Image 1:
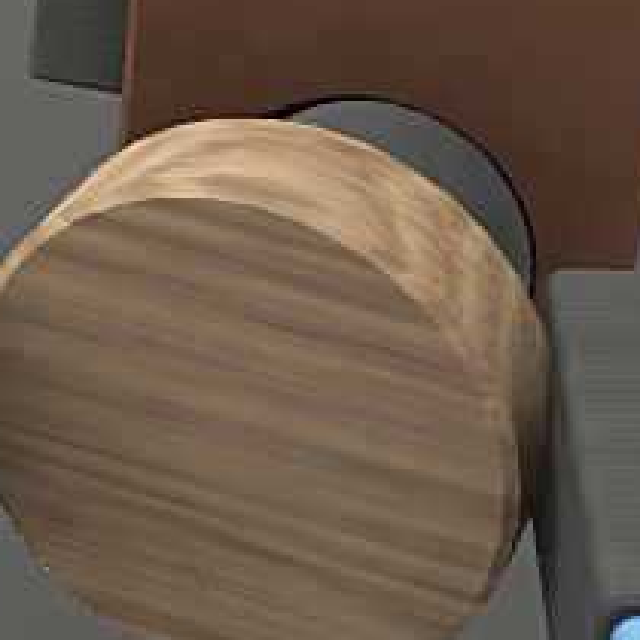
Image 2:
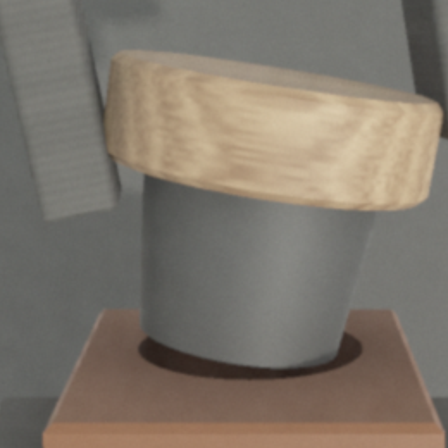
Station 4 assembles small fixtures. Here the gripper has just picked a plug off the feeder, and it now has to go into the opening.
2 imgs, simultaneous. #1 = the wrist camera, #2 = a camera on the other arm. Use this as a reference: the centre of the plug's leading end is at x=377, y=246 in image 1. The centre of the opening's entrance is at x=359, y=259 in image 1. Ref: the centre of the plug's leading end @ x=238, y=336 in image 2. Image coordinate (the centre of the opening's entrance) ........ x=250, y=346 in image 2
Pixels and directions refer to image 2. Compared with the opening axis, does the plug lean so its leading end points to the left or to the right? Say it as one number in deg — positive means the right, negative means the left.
-9
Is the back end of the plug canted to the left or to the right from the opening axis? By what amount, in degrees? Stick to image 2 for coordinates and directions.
9° right
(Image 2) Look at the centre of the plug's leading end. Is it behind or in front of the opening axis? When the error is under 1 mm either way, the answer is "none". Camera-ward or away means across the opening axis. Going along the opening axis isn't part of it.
In front
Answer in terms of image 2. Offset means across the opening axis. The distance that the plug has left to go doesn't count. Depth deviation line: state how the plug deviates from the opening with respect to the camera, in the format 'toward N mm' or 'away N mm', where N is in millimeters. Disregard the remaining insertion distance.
toward 2.8 mm
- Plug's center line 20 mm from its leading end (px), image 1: x=300, y=355
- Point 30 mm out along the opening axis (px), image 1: x=295, y=438
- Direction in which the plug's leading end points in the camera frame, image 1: [0.32, -0.44, 0.84]
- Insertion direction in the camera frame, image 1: [0.17, -0.46, 0.87]
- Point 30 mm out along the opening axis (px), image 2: x=250, y=131
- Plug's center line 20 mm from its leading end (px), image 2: x=260, y=193
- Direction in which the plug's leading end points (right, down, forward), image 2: [-0.15, 0.95, 0.28]
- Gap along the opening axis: 2.3 mm
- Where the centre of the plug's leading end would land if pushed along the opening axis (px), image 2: x=238, y=352
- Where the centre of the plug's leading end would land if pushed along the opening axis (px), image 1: x=381, y=235
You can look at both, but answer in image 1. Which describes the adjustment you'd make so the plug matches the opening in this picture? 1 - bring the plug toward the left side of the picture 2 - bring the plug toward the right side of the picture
1
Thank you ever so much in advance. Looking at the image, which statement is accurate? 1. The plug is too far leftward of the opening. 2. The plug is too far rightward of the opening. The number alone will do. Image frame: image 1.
2
